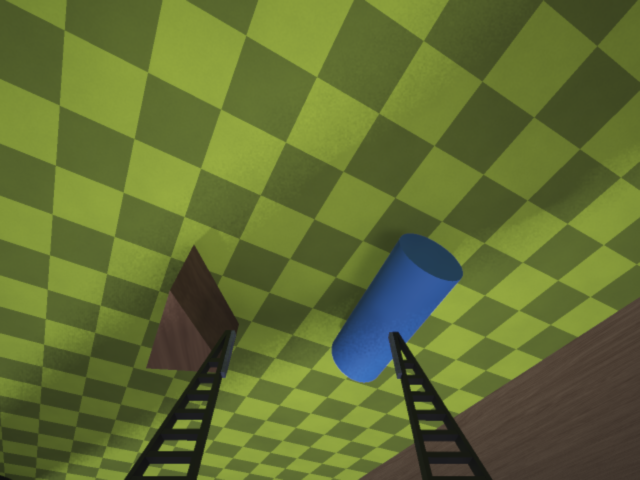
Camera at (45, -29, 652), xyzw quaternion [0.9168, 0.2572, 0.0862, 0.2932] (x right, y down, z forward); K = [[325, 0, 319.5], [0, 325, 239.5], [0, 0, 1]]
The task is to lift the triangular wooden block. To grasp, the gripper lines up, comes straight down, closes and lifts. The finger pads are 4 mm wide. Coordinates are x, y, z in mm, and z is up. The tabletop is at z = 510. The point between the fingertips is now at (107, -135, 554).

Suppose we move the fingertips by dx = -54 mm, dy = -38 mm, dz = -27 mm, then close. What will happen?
It's held firmly, and lifts cleanly.

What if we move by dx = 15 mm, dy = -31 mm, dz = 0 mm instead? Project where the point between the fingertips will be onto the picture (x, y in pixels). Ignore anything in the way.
(307, 376)

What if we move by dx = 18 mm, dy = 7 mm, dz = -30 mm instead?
(348, 292)

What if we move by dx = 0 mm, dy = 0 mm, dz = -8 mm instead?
(312, 320)

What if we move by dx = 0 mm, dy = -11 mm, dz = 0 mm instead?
(300, 346)

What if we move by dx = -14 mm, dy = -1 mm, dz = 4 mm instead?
(283, 330)

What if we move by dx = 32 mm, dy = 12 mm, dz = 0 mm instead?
(383, 341)
